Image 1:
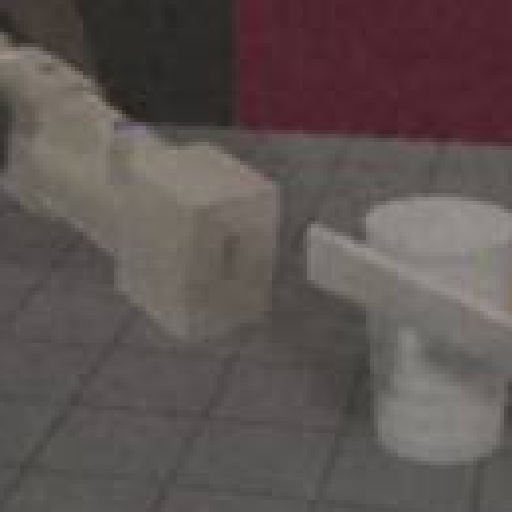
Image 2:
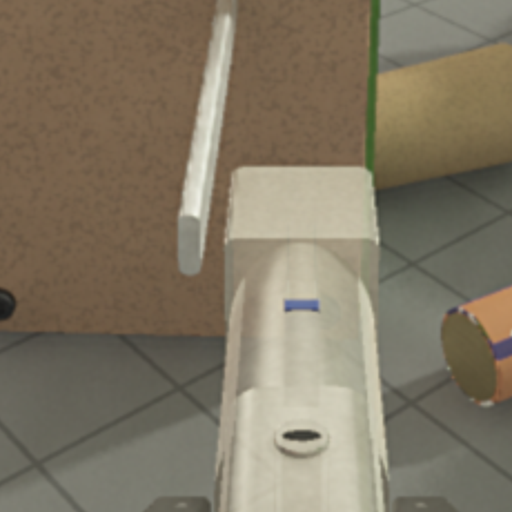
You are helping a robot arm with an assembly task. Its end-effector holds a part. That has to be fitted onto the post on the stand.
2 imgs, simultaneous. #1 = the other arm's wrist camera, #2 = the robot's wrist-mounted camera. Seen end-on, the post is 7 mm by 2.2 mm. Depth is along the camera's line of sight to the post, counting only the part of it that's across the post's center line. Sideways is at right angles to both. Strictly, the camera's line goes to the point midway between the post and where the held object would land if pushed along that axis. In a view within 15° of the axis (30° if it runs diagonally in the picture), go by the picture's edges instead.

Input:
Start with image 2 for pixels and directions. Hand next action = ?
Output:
Tilt the part's back end 7° further from the camera, pivoting on its leading end. Move the part 11.0 mm to the left and 1.6 mm further from the camera. Then slide it straight on.
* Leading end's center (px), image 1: (232, 263)
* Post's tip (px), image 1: (314, 253)
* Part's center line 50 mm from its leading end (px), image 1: (23, 119)
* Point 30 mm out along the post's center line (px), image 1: (177, 188)
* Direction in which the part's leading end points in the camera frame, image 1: [0.55, 0.28, -0.78]
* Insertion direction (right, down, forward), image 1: [0.54, 0.17, -0.82]
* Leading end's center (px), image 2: (301, 252)
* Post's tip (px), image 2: (189, 244)
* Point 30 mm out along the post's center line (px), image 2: (153, 468)
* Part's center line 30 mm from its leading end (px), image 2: (301, 441)
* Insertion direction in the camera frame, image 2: [0.02, -0.39, 0.92]
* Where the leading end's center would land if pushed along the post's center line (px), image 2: (302, 242)
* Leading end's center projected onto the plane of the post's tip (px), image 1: (240, 267)

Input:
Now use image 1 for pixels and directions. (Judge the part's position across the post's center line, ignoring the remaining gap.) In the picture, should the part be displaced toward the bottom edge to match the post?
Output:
No

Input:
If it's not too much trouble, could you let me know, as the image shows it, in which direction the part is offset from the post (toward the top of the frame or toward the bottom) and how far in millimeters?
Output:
Toward the bottom of the frame, 5.5 mm
